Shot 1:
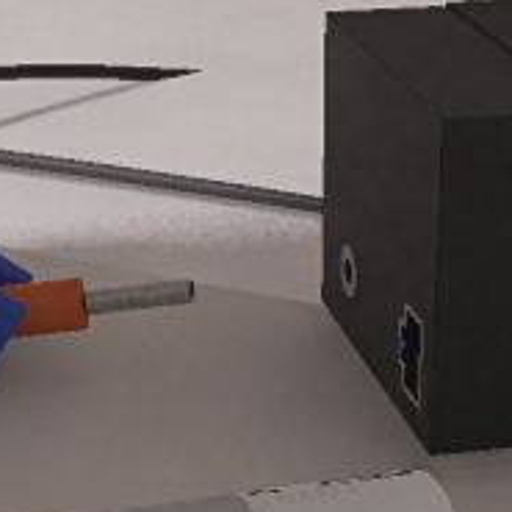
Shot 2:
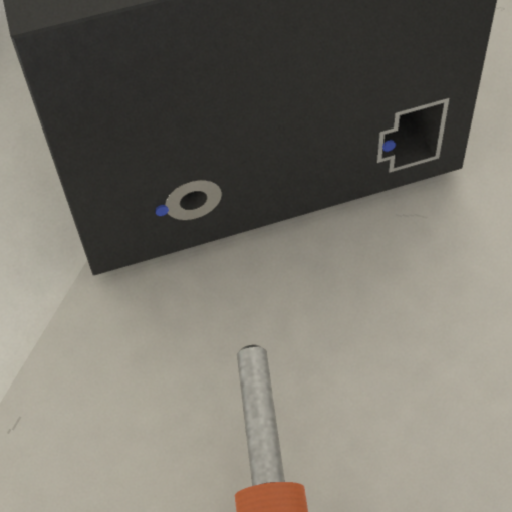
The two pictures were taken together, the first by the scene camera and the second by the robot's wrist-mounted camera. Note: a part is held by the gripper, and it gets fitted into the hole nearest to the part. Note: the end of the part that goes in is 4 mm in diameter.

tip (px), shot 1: (194, 290)
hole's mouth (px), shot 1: (348, 271)
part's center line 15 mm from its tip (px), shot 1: (102, 301)
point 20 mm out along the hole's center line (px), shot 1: (229, 281)
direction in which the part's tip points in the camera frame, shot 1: [0.99, -0.12, -0.01]
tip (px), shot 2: (251, 349)
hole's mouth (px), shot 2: (193, 200)
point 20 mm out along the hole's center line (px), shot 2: (232, 309)
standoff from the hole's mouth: 26 mm
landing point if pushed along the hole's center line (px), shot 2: (197, 202)
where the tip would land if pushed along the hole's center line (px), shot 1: (349, 277)
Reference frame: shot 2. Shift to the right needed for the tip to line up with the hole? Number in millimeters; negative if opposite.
-1
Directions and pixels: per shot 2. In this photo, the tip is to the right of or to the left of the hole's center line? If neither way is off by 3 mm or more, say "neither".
neither
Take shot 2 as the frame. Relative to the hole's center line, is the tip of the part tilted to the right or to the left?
right
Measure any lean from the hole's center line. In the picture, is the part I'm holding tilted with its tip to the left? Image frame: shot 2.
No
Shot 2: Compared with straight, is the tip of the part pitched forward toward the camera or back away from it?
The tip is pitched forward toward the camera.
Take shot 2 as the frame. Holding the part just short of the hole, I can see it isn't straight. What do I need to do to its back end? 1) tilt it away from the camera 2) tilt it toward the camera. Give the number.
2
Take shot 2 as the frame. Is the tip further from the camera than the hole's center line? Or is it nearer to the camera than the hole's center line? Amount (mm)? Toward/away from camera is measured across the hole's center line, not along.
further, 1 mm
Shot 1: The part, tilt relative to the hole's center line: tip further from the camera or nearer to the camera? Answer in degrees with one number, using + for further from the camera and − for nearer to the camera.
-13
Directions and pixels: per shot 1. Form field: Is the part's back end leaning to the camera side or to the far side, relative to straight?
The back end leans 13° to the far side.
